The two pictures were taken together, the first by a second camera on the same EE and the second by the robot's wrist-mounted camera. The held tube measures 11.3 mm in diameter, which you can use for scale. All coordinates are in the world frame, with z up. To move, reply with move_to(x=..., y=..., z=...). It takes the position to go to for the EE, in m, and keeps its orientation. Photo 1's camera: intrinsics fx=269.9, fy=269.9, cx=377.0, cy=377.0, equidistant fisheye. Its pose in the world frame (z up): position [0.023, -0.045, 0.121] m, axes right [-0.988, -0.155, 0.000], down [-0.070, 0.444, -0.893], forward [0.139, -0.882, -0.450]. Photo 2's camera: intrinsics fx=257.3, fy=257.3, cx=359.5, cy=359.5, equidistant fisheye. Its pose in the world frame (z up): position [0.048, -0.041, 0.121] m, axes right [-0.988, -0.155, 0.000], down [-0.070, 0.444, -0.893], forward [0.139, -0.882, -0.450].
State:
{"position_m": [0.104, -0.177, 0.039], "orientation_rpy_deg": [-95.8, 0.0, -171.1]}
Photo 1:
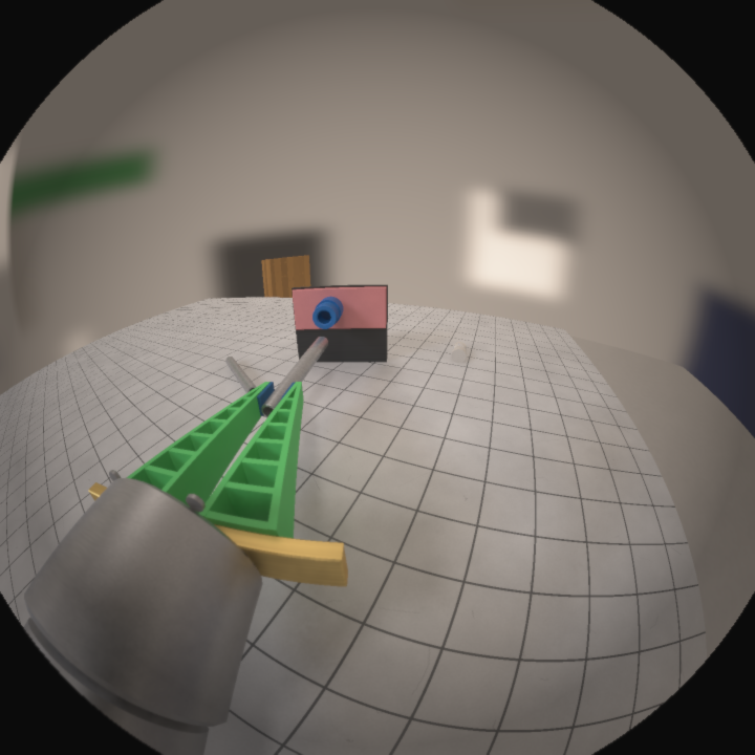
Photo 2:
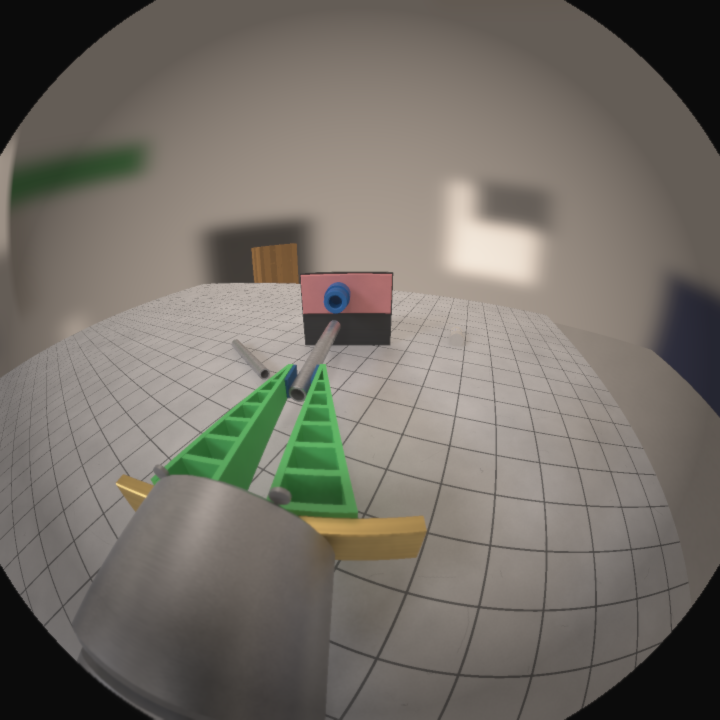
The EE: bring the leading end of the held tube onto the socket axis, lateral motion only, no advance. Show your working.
Now at [0.104, -0.177, 0.039]
Move by [0.000, 0.000, 0.018]
x: 0.104 + 0.000 = 0.104
y: -0.177 + 0.000 = -0.177
z: 0.039 + 0.018 = 0.057
Answer: move_to(x=0.104, y=-0.177, z=0.057)
